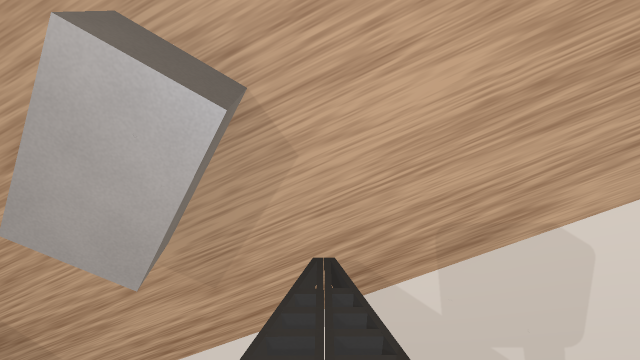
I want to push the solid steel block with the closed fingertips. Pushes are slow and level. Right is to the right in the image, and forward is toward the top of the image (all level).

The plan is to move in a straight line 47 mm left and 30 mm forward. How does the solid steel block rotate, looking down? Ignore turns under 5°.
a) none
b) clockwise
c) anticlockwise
a
